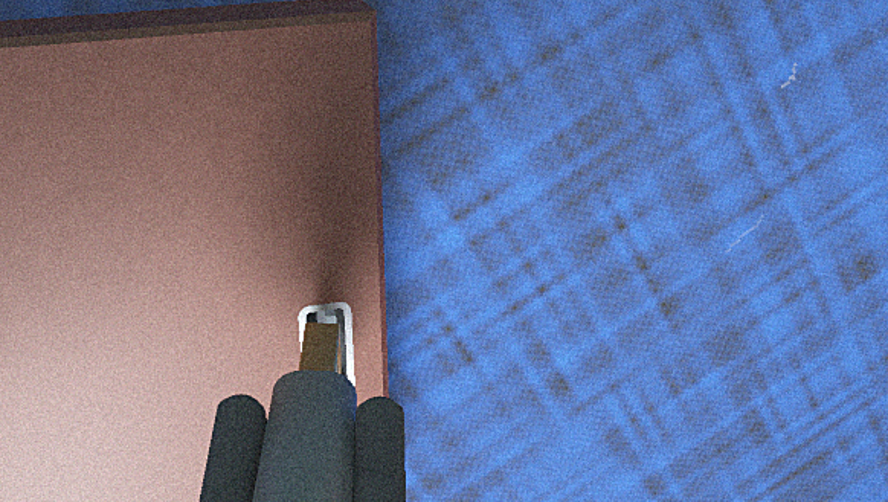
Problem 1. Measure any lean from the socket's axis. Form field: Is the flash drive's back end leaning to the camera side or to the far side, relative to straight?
The back end leans 3° to the far side.
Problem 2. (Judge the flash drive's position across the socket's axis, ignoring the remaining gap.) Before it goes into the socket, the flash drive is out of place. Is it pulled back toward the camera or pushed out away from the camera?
Pulled back
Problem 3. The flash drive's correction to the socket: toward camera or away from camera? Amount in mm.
Away from camera, 1 mm.
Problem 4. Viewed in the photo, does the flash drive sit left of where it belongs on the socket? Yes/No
Yes
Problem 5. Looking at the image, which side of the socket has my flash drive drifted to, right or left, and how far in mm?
Left, 1 mm
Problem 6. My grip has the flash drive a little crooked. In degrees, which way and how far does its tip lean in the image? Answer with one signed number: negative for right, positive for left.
-14°
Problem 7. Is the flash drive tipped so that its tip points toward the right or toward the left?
Its tip points toward the right.
